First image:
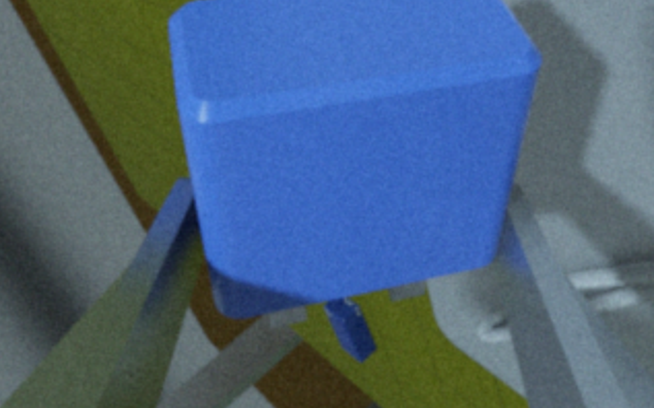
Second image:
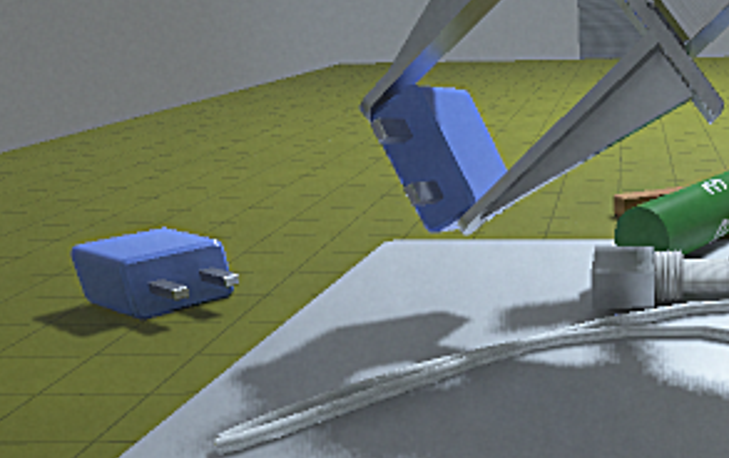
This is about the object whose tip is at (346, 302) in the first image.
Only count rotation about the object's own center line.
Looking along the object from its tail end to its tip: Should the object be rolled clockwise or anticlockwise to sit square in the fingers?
clockwise

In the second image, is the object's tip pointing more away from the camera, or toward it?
toward

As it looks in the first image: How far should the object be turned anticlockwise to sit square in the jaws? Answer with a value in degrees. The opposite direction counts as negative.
-15

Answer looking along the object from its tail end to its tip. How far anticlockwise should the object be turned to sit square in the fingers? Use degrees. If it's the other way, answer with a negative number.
-15

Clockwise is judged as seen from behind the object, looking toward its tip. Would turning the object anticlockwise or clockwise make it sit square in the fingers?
clockwise
